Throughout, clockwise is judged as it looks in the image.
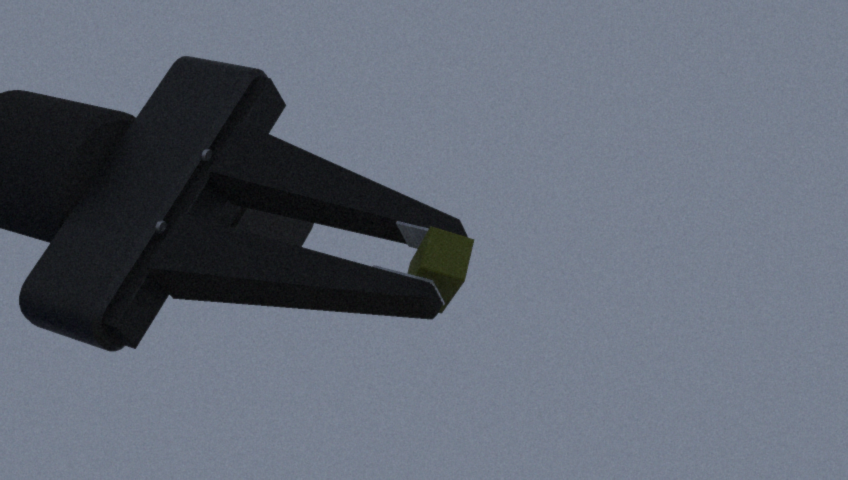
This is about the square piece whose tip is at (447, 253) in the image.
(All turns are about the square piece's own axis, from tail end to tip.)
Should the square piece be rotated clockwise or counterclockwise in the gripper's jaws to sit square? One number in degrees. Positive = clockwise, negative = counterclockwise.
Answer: 12
